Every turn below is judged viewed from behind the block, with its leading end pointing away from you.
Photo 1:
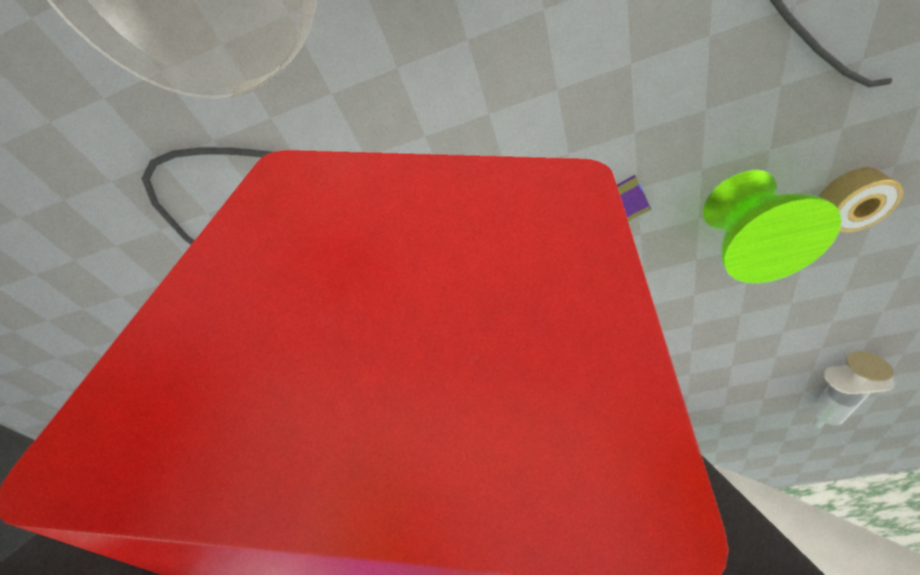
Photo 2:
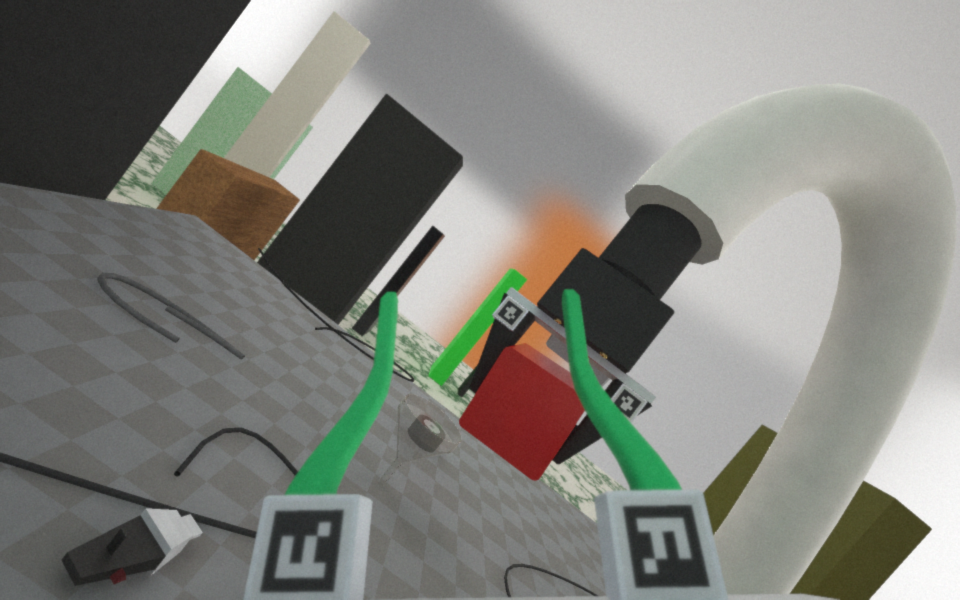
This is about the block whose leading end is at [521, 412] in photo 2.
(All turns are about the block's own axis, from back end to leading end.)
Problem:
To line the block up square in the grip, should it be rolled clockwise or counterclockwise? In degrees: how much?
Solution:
5° counterclockwise
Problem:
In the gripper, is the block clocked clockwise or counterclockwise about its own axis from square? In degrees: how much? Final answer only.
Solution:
5° clockwise
